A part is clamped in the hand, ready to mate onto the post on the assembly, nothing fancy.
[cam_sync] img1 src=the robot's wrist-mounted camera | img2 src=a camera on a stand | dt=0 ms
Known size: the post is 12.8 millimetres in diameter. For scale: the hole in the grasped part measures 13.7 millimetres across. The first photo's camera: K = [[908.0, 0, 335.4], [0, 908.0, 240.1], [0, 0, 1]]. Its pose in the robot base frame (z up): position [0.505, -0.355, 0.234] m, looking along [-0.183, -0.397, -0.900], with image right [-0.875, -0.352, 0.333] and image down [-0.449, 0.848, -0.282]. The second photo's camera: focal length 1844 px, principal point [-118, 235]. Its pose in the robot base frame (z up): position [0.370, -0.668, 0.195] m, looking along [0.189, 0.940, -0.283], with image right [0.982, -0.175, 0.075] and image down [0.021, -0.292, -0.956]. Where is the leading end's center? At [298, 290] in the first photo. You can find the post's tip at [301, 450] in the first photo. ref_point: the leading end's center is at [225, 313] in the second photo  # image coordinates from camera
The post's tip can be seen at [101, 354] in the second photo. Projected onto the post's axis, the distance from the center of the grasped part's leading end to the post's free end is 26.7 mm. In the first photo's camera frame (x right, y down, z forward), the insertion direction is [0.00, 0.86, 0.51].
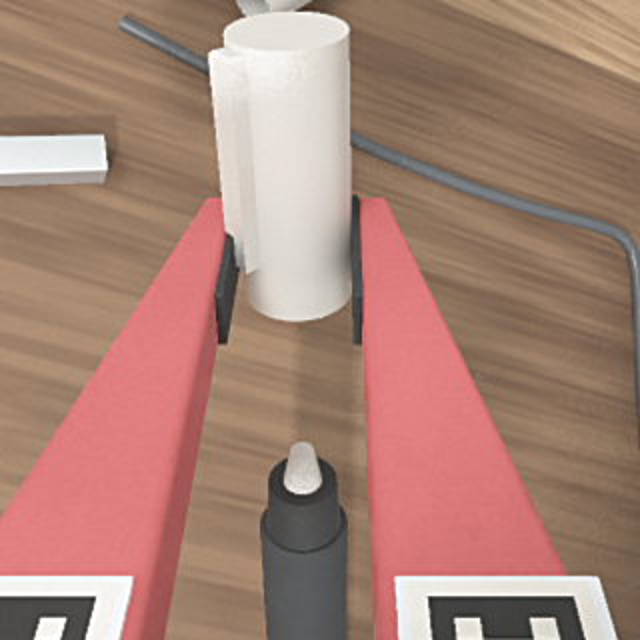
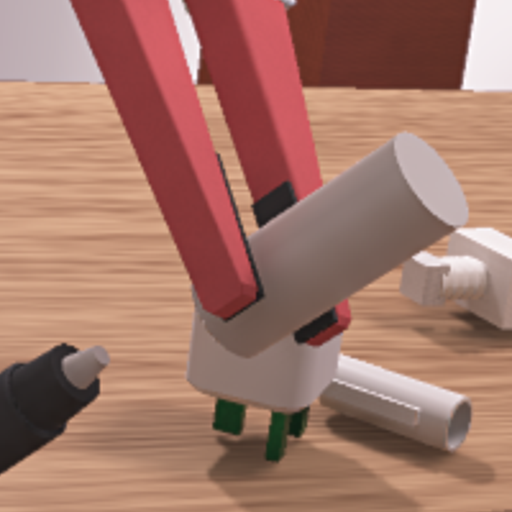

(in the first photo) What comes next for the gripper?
Shift the part 7 mm closer to the camera. Then push it straight on.

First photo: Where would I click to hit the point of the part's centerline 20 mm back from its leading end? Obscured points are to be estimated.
[293, 175]

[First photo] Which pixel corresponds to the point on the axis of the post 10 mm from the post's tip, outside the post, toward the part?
[300, 403]

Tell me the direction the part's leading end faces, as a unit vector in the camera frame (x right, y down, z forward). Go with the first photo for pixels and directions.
[0.02, 0.86, 0.52]

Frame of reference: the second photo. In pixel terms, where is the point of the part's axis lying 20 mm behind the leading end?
[321, 251]

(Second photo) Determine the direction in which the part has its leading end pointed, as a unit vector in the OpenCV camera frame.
[-0.63, 0.51, 0.59]

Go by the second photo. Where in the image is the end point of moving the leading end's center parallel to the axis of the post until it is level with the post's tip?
[111, 389]

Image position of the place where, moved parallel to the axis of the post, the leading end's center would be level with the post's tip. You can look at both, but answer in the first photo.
[302, 421]

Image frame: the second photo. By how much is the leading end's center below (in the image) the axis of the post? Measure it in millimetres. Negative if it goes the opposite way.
6

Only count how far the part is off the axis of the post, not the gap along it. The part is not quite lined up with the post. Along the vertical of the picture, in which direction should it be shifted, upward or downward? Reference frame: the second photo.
Upward
